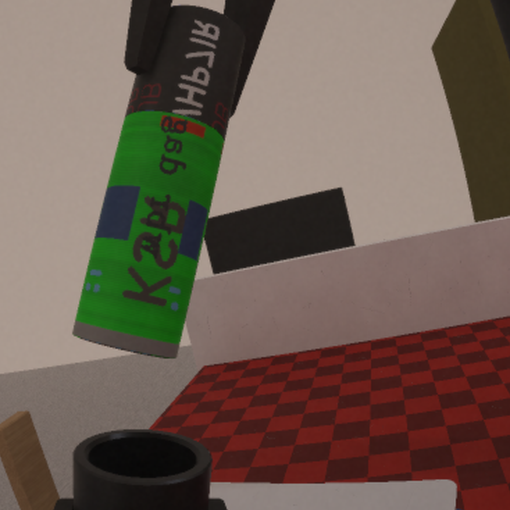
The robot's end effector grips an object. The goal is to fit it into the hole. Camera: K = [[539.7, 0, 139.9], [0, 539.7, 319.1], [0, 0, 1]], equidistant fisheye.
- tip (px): [123, 347]
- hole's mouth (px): [142, 452]
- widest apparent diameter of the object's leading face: 107 px
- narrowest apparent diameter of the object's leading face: 6 px
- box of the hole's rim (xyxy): [88, 433, 196, 475]
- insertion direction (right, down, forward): [-0.03, 0.99, 0.15]
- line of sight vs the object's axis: 86.7°
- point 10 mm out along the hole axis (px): [144, 404]
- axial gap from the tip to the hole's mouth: 20 mm
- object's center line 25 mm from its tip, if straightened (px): [127, 218]
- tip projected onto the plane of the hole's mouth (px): [121, 443]

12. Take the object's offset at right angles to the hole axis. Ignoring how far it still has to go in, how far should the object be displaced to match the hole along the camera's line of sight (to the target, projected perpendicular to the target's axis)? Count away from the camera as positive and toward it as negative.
-5 mm

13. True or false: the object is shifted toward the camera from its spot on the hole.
False

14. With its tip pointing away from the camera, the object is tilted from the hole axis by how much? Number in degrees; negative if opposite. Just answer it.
-8.7

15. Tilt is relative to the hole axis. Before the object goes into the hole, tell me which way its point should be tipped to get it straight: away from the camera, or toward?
Away

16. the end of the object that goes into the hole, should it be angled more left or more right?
right

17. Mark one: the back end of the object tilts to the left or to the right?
right
